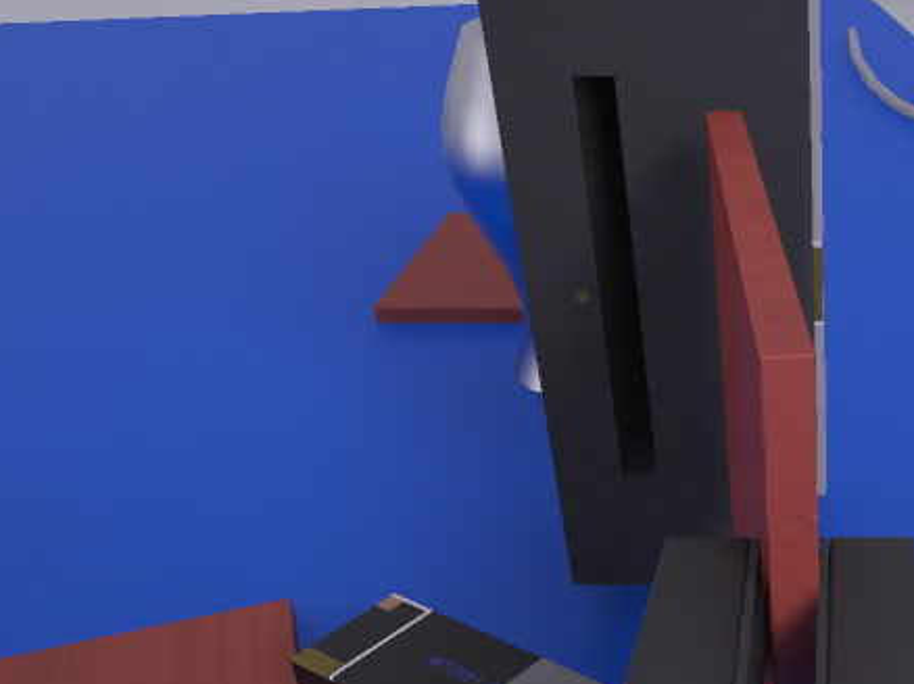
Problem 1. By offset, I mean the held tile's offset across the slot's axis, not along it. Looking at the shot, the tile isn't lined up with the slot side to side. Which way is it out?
Right
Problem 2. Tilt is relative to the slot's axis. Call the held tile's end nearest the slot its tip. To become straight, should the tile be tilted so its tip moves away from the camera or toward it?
It should be tilted so its tip moves toward the camera.
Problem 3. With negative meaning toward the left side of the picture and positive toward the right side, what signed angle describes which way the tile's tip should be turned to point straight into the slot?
+8°
